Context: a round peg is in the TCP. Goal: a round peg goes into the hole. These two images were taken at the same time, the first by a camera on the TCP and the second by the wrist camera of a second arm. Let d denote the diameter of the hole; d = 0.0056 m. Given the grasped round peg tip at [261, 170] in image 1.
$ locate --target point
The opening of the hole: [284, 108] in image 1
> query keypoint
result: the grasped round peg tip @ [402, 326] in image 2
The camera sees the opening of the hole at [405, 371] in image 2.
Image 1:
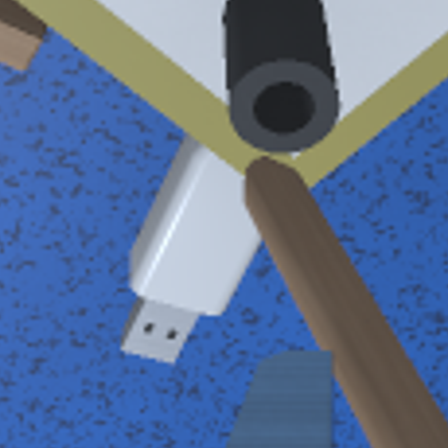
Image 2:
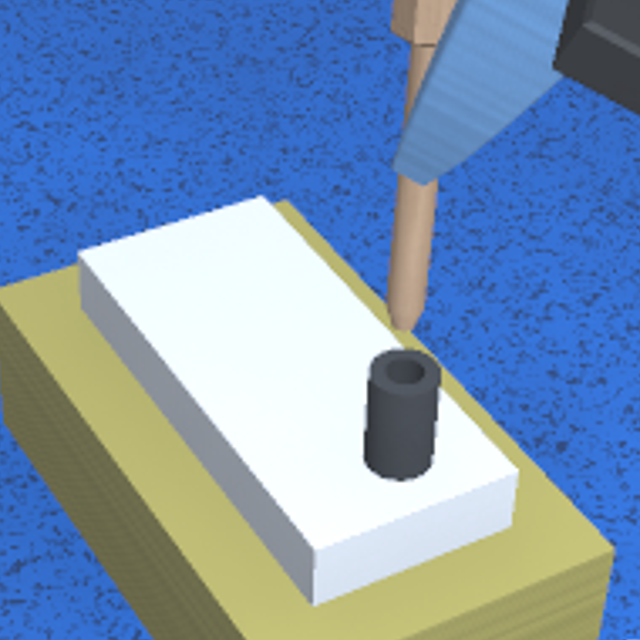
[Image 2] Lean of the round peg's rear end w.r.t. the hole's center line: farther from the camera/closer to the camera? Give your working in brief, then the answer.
If it were straight, the round peg would be seen about 51° from end-on
It's seen about 66° from end-on
Its rear end leans 66 - 51 = 15° farther from the camera, so its leading end points closer to the camera
Answer: farther
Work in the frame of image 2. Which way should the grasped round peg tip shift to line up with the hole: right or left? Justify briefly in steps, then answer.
Leading end at [402, 326], hole at [405, 371]
Gap along the axis ≈ 9.8 mm
Pushed straight in, it lands at [398, 382]
Its miss has a component of 5.8 px left
Scale that way ≈ 7.35 px/mm
Offset = 5.8 / 7.35 = 0.8 mm
Answer: right
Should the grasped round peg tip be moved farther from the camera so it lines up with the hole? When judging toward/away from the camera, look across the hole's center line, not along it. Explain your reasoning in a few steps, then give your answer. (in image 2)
Image 2: leading end at [402, 326], hole at [405, 371]
Image 1: leading end at [261, 170], hole at [284, 108]
Let g be the gap along the axis, d the offset away from image 2's camera, and s the offset to the right in image 2
s ≈ -0.8 mm
In image 2 it looks 5.9 mm out along the axis: 0.76 g + 0.65 d = 5.9
In image 1 it looks -2.5 mm across the axis (right is positive): 1.0 d + 0.07 s = -2.5
Solving: g = 9.9 mm, d = -2.4 mm
Answer: yes
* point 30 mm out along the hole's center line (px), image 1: [311, 338]
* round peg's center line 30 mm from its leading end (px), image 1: [397, 412]
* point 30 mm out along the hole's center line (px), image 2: [419, 190]
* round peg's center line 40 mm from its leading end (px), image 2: [433, 31]
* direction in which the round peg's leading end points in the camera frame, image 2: [-0.09, 0.88, 0.47]
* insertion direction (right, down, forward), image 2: [-0.05, 0.73, 0.68]
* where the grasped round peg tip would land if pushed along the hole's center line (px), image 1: [255, 105]
